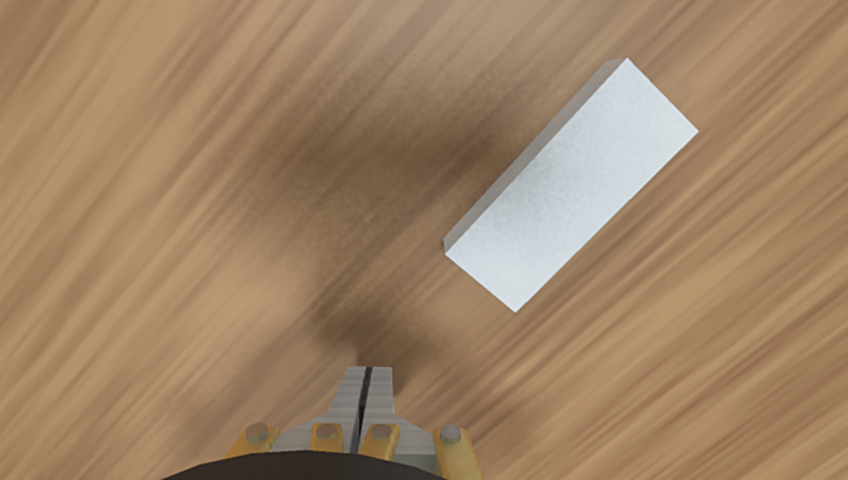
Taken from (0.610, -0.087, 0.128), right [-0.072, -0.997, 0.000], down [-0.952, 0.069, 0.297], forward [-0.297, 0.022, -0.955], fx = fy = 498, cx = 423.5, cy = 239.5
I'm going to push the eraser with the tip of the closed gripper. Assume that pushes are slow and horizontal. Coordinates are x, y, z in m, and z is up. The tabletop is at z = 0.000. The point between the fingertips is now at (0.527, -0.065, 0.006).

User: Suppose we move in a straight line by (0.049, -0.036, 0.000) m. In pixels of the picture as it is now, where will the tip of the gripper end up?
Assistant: (490, 217)

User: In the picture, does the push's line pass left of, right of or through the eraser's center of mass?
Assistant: Left of it

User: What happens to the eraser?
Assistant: It slides, and turns clockwise by about 15° (seen from above).
